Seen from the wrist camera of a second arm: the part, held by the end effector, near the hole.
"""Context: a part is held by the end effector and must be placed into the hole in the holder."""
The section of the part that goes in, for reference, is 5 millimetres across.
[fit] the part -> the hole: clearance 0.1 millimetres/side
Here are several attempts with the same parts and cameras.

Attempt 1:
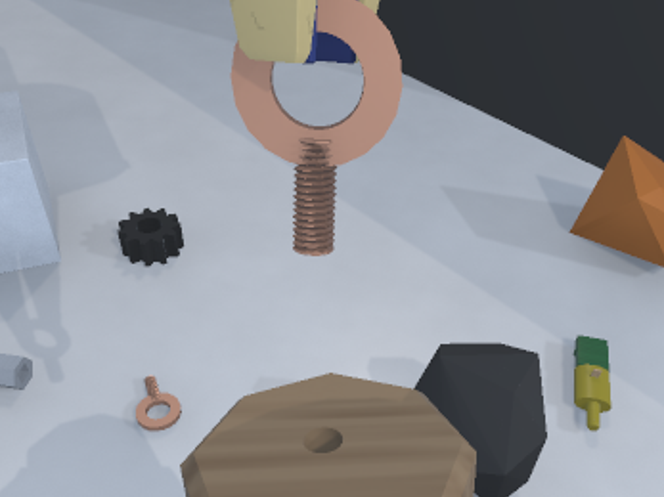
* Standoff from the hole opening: 25.5 mm

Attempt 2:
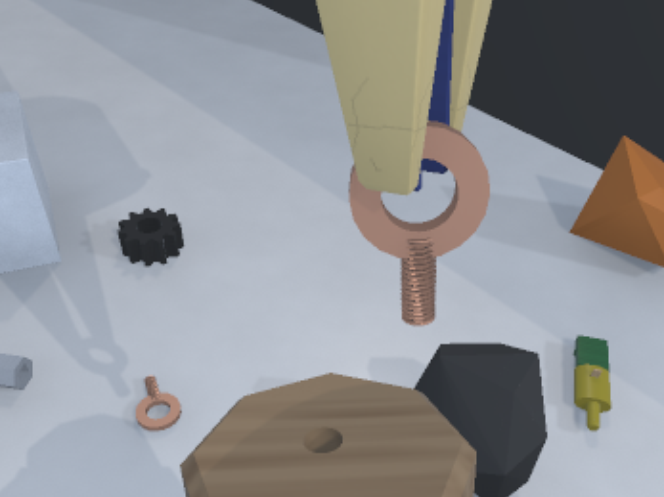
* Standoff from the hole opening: 9.7 mm
